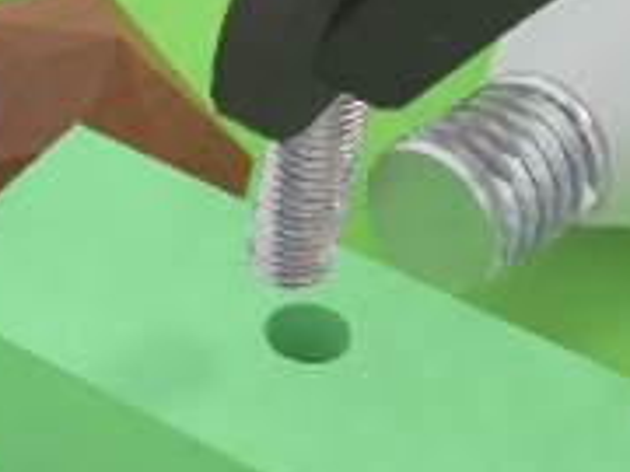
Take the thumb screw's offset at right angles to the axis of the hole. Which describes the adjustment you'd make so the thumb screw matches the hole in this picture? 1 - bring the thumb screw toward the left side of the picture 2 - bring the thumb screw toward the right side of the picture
2
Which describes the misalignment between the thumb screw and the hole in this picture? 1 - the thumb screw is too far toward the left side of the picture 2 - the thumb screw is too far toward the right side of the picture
1
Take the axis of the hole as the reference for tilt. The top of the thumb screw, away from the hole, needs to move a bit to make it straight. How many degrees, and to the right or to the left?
2° to the left
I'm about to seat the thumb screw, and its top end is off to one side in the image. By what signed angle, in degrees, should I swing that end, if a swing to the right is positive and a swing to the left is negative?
-2°
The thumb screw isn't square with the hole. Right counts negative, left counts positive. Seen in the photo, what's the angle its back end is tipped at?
-2°
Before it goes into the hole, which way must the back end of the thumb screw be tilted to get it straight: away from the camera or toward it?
The back end must be tilted 7° away from the camera.
